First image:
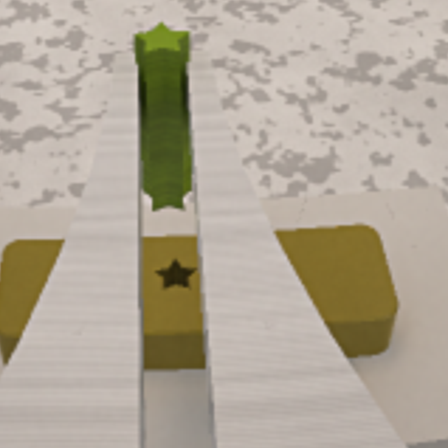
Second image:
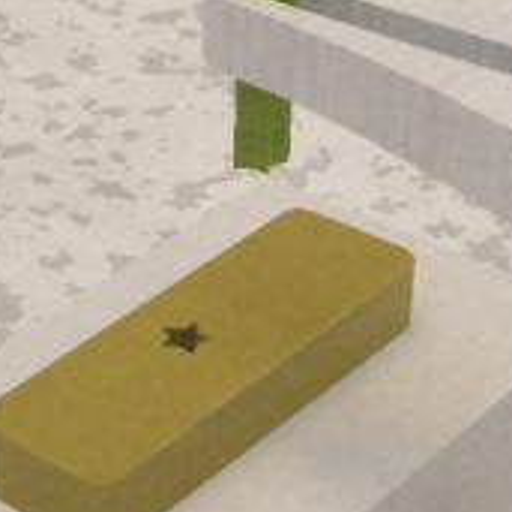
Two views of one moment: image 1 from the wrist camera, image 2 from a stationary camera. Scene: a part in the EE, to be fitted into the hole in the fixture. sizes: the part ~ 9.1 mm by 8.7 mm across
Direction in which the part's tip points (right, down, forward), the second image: [0.02, 0.83, 0.55]
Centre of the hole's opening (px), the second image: (185, 336)
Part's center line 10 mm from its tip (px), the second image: (260, 103)
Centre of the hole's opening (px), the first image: (175, 274)
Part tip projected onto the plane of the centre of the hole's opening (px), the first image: (173, 326)
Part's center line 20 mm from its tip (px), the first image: (164, 113)
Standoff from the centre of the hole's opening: 40 mm
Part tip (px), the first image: (167, 196)
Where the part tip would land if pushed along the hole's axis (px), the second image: (250, 371)
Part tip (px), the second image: (258, 160)
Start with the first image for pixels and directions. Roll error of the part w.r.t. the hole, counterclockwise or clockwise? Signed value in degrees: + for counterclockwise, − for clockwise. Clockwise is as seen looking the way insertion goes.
0
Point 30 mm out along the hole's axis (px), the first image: (172, 180)
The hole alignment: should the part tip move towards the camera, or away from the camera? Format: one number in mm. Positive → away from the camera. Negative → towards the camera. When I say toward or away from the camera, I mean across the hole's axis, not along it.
15
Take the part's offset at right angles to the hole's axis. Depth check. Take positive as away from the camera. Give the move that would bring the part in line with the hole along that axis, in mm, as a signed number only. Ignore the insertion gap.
+15
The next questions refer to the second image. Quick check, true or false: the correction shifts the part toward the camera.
False
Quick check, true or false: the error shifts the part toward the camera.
True
